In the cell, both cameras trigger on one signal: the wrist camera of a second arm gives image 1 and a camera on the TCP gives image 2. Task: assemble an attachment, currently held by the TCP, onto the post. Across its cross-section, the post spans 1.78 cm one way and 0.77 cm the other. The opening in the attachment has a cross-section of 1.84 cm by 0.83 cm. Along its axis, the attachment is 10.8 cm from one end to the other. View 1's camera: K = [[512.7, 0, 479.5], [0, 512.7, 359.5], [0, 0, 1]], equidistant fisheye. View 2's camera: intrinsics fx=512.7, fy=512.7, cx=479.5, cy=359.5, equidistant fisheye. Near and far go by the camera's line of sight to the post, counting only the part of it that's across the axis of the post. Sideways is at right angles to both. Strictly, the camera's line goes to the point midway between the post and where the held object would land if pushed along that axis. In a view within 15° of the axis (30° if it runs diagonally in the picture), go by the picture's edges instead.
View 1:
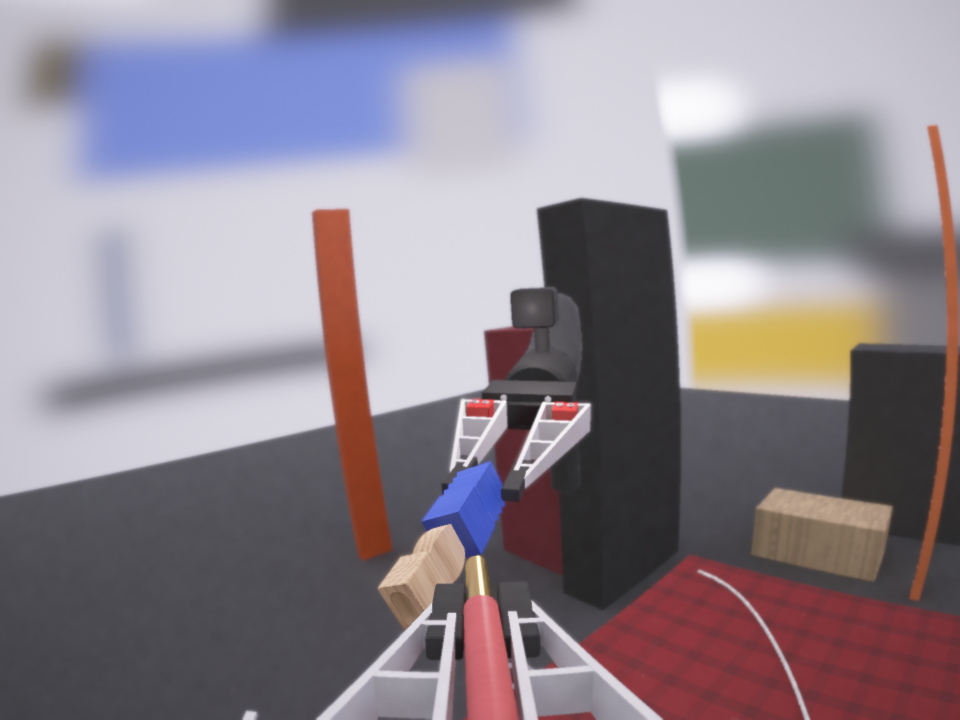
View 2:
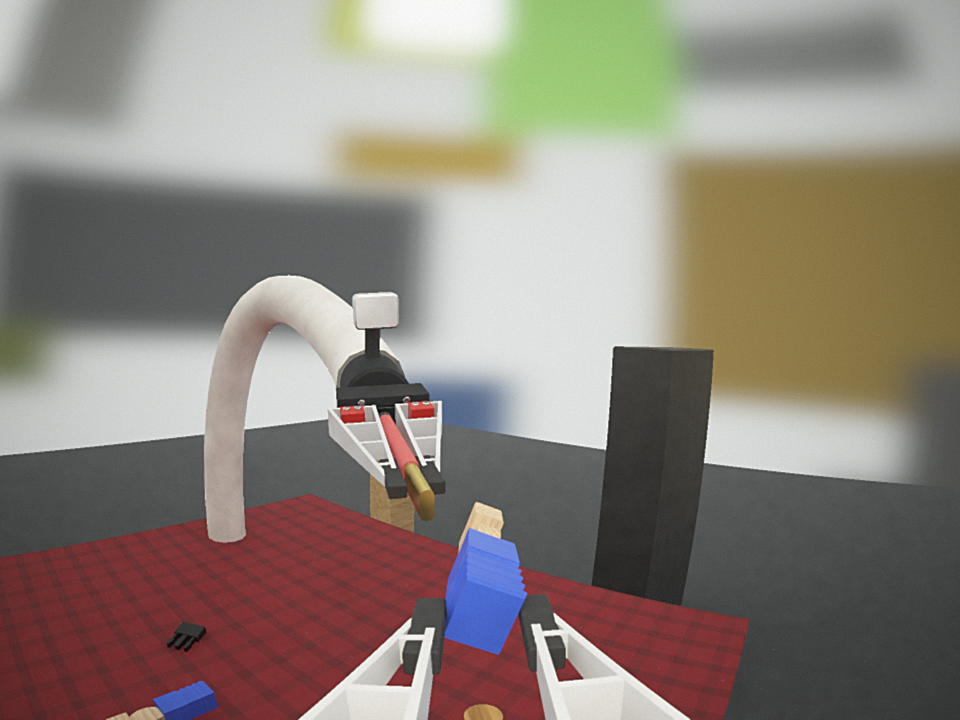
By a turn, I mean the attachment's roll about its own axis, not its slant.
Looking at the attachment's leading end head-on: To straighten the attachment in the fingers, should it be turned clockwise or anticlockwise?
clockwise
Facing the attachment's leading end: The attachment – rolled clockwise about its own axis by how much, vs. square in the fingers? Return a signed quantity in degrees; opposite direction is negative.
-23
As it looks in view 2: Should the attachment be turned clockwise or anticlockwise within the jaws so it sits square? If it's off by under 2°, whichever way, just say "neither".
anticlockwise
